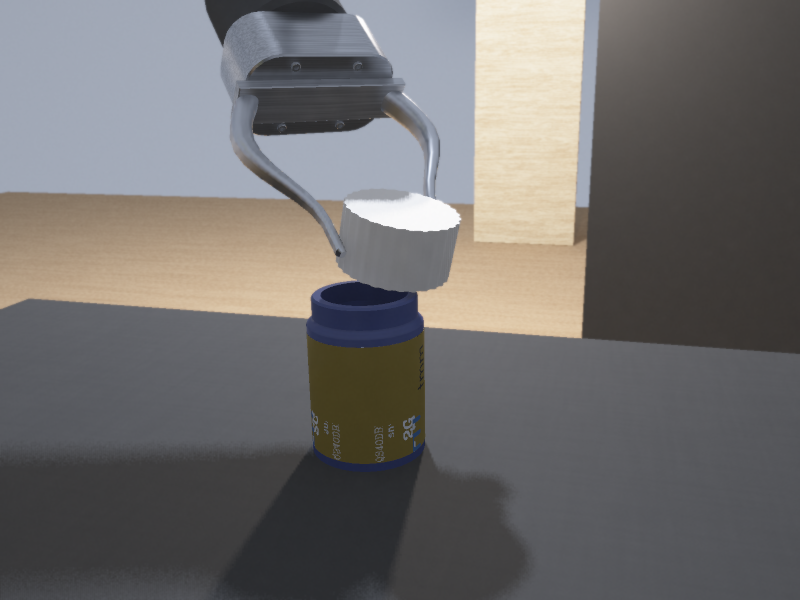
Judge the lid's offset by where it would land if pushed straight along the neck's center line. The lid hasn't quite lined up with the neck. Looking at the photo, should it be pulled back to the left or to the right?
It should be pulled back to the left.
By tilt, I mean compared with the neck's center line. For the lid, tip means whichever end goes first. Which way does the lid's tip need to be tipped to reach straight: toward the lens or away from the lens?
Toward the lens, by 10°.
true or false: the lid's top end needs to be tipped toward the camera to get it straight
false
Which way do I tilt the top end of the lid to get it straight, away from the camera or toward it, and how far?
Away from the camera, 10 degrees
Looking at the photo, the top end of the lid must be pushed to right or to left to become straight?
left
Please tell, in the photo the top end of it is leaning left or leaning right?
right
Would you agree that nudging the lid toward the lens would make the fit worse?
No
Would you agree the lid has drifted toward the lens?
No
